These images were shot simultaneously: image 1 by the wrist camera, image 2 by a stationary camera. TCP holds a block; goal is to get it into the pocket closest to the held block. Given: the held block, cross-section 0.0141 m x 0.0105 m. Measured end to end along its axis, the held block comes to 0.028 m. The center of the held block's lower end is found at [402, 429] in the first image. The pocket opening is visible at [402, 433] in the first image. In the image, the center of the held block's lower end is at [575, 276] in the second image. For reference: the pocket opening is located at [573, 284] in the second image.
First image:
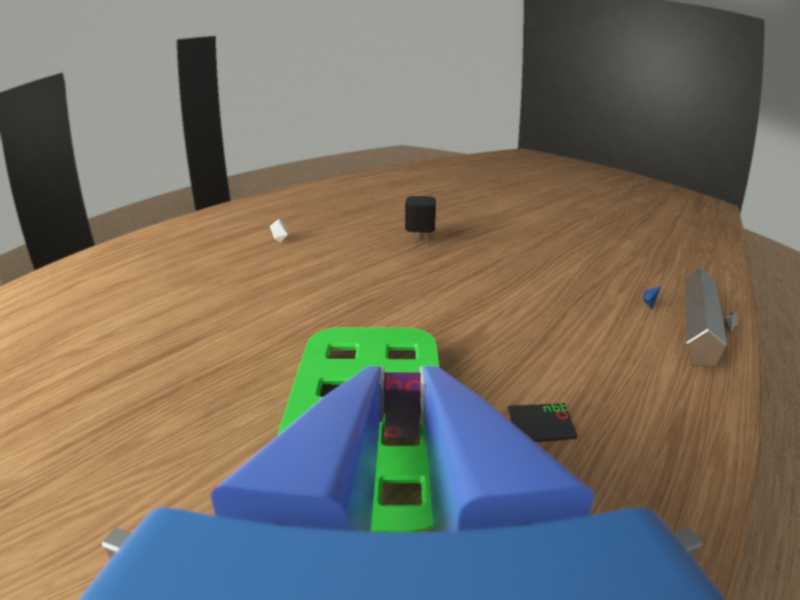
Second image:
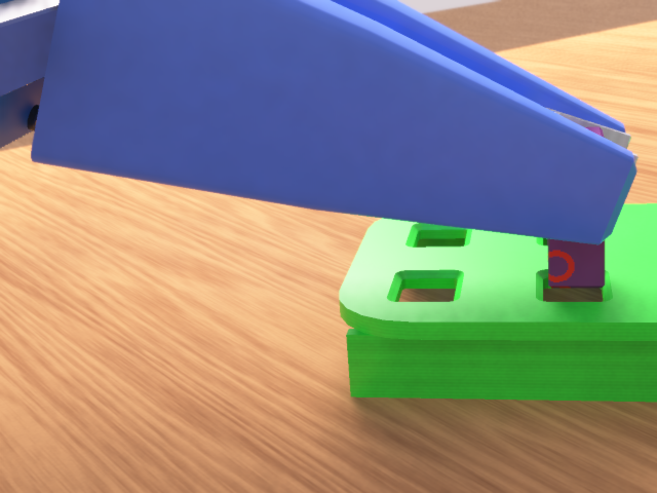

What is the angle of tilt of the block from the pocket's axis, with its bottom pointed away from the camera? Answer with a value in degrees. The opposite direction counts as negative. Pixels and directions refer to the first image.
0

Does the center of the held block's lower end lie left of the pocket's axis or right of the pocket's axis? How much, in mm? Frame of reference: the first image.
right, 0.1 mm

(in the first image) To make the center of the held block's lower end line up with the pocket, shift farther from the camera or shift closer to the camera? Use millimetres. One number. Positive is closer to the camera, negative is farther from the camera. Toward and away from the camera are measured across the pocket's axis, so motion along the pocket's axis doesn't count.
0.5

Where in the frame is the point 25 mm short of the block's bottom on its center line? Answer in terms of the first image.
[402, 386]

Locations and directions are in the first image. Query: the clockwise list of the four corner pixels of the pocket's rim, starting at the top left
[384, 423], [419, 423], [420, 443], [383, 443]

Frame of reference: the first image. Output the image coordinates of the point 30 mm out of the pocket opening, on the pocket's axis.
[401, 381]

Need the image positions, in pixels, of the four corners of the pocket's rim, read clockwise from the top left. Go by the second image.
[542, 271], [601, 271], [605, 299], [543, 299]

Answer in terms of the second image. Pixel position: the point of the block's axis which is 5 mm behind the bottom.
[575, 252]

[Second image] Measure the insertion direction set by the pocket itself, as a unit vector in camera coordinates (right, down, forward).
[0.07, 0.94, 0.32]

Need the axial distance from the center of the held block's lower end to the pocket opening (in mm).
1.9 mm

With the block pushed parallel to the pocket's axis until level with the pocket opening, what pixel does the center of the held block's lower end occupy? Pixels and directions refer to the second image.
[575, 284]

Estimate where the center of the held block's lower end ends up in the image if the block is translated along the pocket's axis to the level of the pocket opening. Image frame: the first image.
[402, 432]
